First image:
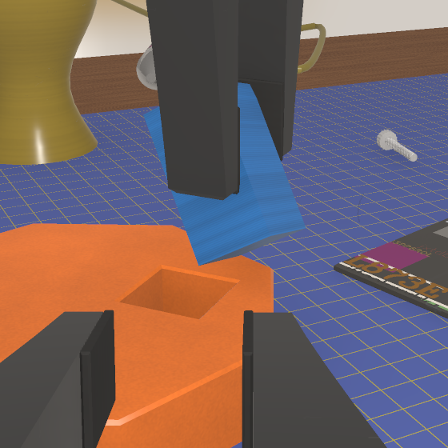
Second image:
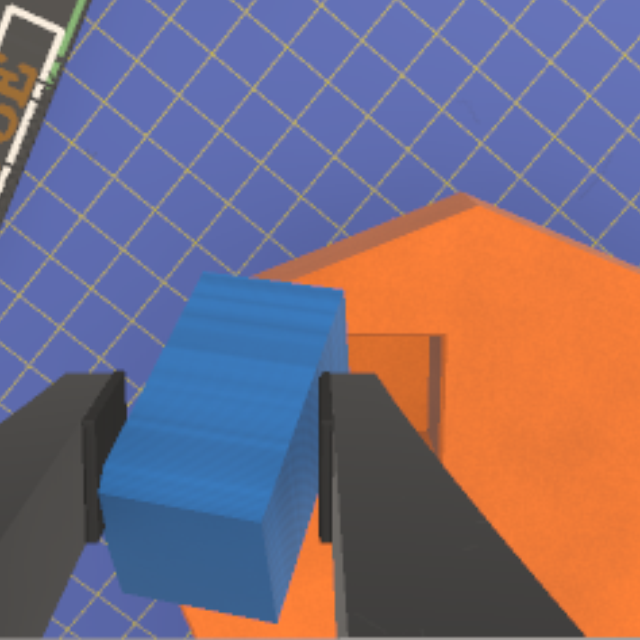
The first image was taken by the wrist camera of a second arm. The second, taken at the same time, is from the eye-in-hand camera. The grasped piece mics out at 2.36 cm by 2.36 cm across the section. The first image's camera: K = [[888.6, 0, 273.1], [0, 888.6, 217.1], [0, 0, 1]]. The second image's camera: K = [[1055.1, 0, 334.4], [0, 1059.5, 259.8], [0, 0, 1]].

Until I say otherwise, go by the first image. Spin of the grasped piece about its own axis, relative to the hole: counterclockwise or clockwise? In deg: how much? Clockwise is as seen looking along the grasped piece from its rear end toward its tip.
0.0°

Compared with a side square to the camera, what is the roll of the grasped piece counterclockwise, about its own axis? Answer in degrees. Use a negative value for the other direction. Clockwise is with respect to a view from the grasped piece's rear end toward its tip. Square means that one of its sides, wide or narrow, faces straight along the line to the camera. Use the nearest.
-27.2

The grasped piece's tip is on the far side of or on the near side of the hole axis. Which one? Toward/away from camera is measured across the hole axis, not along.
Far side

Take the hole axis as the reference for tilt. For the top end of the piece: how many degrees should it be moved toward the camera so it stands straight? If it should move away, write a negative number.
+28.4°

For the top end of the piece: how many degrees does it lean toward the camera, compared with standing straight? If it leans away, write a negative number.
-28.4°

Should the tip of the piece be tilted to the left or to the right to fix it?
The tip should be tilted to the left.

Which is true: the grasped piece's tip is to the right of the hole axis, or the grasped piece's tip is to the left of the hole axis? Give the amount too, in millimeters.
Right, 20.7 mm

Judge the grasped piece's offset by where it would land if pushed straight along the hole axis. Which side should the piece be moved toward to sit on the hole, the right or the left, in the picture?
left
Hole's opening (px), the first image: (178, 290)
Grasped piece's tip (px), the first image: (253, 246)
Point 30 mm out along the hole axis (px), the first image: (176, 186)
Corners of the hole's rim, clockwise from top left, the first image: (117, 300), (161, 266), (236, 280), (198, 317)
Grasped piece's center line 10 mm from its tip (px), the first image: (241, 213)
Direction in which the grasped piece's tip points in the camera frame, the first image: [0.35, 0.93, -0.09]
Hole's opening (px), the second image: (374, 402)
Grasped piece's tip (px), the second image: (279, 333)
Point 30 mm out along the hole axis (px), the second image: (385, 464)
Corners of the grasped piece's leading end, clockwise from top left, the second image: (203, 271), (344, 289), (350, 392), (220, 372)
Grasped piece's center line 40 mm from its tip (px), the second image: (198, 531)
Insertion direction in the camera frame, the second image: [-0.02, -0.18, 0.98]
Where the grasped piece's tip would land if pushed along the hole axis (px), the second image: (280, 320)
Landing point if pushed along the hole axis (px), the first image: (253, 275)

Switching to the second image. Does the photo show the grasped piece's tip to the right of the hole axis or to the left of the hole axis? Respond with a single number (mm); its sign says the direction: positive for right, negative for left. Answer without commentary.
-15.7

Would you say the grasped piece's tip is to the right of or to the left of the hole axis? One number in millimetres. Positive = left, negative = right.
+15.7

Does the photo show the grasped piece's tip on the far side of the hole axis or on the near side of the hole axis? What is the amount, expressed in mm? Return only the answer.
Near side, 15.9 mm

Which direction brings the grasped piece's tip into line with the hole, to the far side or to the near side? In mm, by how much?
Far side, 15.9 mm
